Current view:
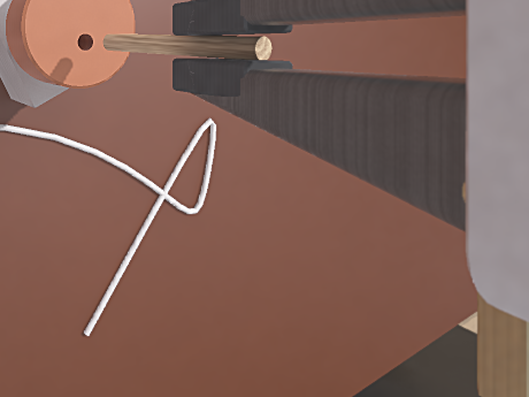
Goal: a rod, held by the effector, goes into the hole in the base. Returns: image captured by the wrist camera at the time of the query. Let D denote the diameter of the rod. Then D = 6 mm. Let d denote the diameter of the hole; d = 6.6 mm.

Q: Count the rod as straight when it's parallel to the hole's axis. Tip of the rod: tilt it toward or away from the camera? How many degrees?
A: Away, 10°
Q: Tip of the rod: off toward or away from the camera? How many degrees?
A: Toward, 10°
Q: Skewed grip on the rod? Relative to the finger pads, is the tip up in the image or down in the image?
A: up
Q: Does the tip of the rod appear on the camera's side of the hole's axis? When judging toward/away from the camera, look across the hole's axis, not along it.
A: no
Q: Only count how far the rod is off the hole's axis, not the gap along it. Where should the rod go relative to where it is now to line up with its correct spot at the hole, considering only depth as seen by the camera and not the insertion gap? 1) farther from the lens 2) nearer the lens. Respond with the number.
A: 2
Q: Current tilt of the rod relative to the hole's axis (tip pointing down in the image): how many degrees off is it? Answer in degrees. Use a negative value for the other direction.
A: -1
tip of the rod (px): (109, 42)
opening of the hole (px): (85, 42)
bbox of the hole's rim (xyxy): [77, 33, 93, 50]
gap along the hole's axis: 18.0 mm
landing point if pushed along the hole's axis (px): (87, 42)
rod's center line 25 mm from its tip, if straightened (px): (149, 42)
